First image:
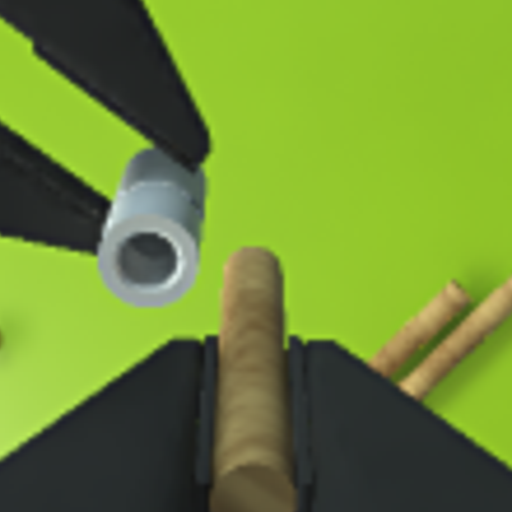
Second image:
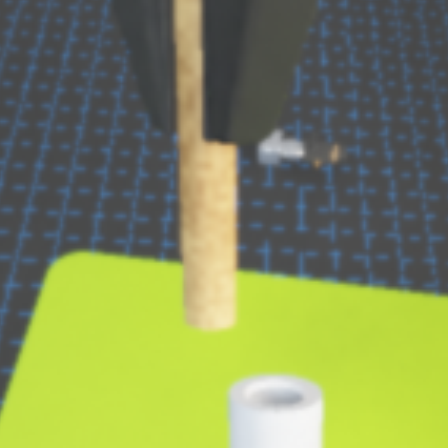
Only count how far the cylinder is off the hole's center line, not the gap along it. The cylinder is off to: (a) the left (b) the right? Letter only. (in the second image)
a
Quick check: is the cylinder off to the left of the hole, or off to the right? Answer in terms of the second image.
It's off to the left.
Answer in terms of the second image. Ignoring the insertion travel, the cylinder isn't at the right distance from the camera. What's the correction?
Bring it closer to the camera.
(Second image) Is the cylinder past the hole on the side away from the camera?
Yes
